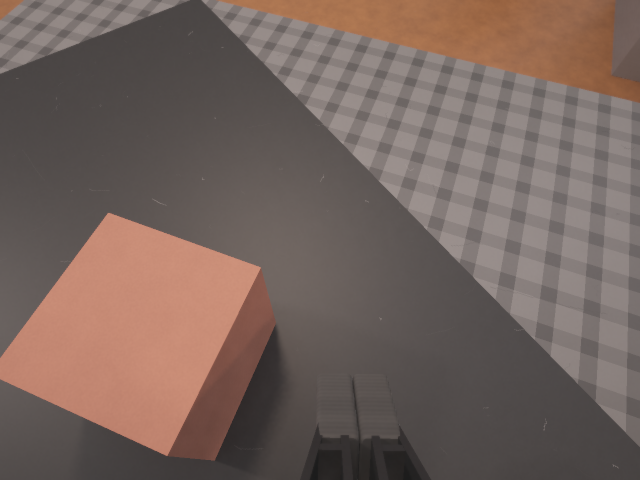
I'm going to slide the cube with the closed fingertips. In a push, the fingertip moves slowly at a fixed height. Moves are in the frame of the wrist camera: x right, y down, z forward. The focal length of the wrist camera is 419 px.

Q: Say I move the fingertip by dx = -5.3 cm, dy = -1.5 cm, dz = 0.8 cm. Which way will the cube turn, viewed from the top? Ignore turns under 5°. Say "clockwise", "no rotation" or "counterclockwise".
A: no rotation

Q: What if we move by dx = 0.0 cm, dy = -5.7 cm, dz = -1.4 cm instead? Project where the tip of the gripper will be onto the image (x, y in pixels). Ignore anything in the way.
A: [355, 196]

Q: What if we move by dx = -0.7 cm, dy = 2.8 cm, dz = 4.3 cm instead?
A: [324, 425]
